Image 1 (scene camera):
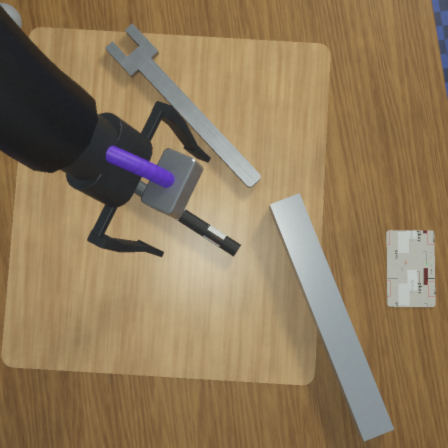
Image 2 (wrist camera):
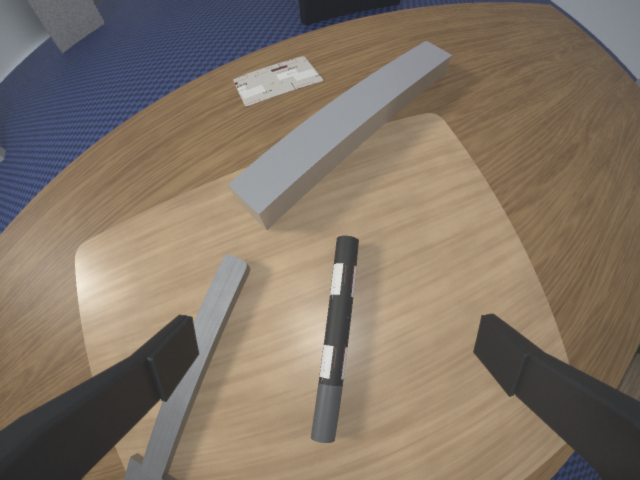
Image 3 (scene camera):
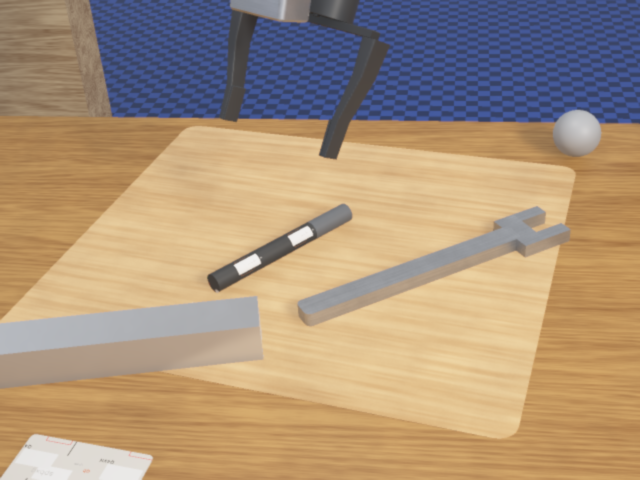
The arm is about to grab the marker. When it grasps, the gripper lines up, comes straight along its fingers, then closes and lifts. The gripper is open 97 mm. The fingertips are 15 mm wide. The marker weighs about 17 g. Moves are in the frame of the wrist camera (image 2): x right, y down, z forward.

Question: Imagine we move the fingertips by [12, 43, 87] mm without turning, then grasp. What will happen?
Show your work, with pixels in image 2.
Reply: Open fingertips: [274, 356] and [420, 353]
Their height above the table: 11 mm
Way in: clear.
The fingers overlap it by 10 mm from their tips.
Width at the pads: 15 mm
Once gripped, the pads press on it head-on.
Weight: about 17 g
Center of mass: [336, 340]
The pads can hold that.
Answer: It's held firmly, and lifts cleanly.

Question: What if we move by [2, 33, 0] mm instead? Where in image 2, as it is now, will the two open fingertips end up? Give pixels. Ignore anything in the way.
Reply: [213, 416] and [468, 411]

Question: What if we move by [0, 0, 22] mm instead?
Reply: [217, 319] and [451, 318]

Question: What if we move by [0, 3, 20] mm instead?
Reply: [216, 327] and [452, 326]
